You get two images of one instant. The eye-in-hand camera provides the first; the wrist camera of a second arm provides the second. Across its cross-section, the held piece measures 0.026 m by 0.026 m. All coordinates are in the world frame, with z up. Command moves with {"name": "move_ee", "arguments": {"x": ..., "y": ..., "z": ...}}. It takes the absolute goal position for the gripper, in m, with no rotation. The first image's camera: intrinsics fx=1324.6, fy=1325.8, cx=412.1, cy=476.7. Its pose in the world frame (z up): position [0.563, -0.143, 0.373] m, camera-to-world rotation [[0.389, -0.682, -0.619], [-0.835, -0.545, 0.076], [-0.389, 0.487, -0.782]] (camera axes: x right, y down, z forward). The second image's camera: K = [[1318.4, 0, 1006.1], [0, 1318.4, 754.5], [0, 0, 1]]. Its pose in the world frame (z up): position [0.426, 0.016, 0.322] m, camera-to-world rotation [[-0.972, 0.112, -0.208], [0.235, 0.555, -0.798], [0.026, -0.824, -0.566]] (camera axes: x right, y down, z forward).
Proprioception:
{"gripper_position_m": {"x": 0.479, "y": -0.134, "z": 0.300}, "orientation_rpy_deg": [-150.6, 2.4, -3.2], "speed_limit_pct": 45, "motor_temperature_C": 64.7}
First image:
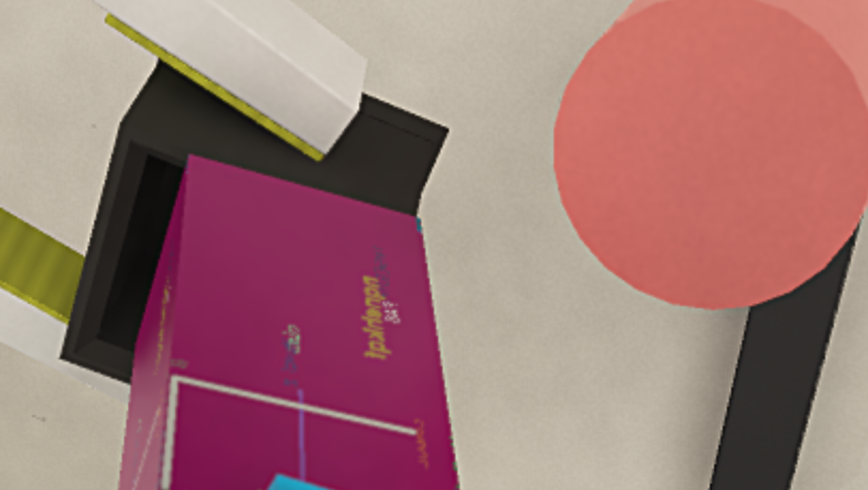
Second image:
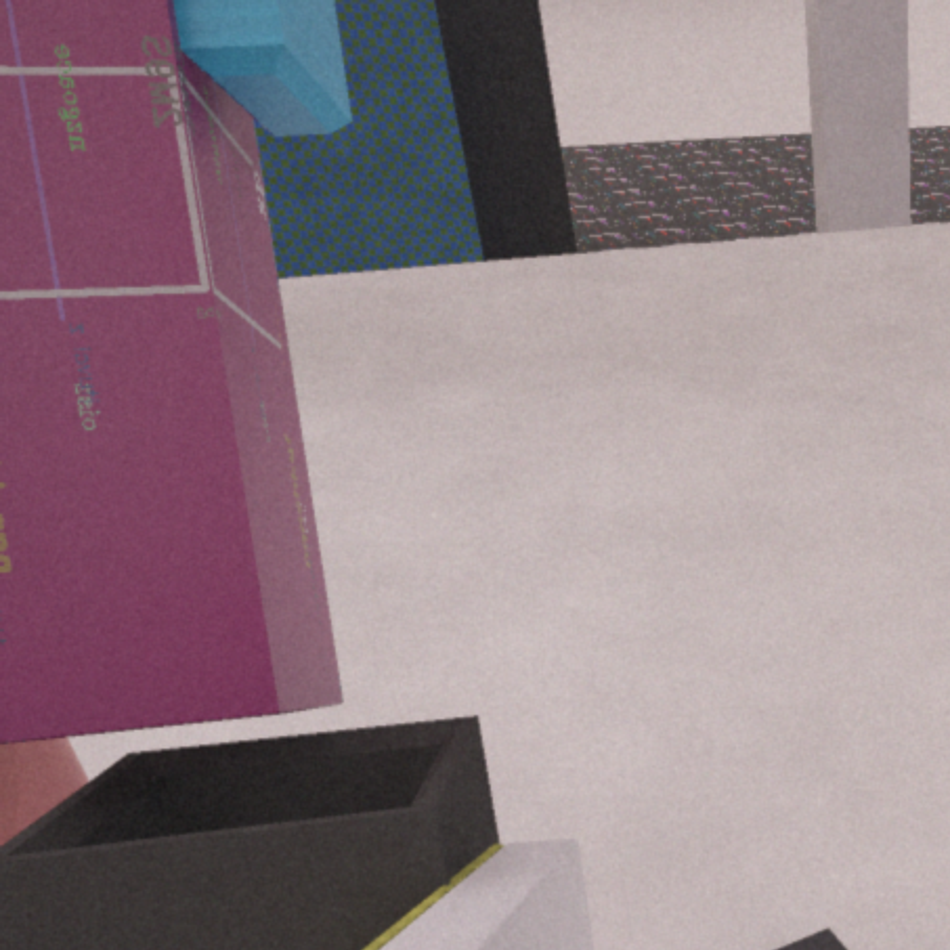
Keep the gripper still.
{"name": "move_ee", "arguments": {"x": 0.479, "y": -0.134, "z": 0.300}}

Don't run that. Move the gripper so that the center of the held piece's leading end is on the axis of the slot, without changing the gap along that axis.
{"name": "move_ee", "arguments": {"x": 0.470, "y": -0.130, "z": 0.301}}

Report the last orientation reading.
[-150.6, 2.4, -3.2]
